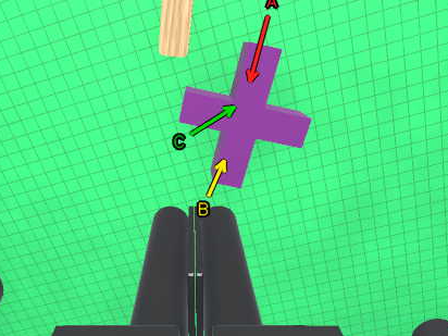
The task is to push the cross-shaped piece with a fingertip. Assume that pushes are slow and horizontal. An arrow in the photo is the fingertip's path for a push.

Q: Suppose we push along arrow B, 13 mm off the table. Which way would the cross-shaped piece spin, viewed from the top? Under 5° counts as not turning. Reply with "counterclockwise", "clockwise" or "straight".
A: straight
